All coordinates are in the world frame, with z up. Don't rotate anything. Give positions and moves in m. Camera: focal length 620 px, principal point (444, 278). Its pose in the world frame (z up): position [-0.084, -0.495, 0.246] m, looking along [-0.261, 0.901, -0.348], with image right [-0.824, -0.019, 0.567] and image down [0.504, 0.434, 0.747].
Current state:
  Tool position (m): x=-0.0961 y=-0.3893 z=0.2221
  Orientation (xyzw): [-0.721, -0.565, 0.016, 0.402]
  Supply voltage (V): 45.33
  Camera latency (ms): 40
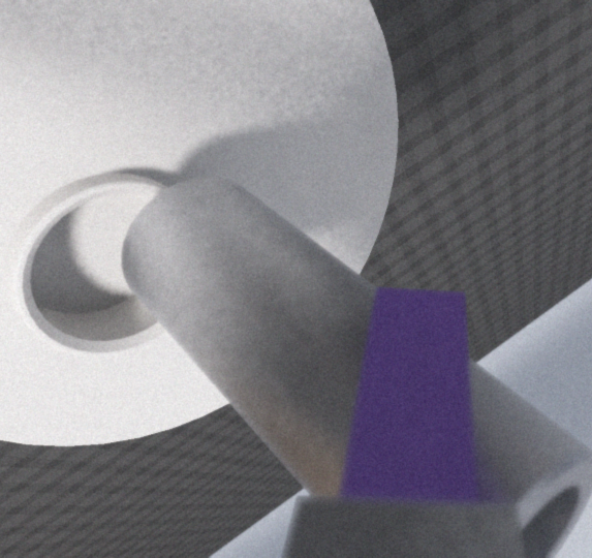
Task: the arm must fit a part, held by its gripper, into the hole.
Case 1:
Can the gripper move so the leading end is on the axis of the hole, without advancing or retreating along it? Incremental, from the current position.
x=0.0136 y=0.0005 z=0.0042
